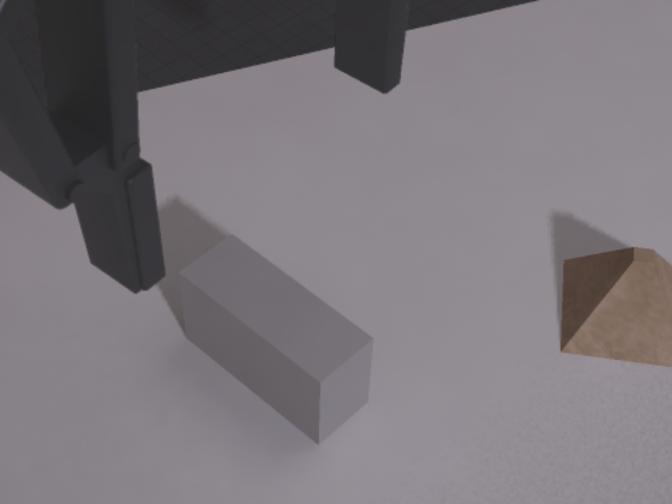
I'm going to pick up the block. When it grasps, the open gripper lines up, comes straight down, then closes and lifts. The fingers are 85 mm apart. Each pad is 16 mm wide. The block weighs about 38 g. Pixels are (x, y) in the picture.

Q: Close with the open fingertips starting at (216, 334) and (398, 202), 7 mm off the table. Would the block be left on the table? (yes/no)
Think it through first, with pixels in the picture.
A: Way in: a finger hits the block at (229, 299).
Answer: yes
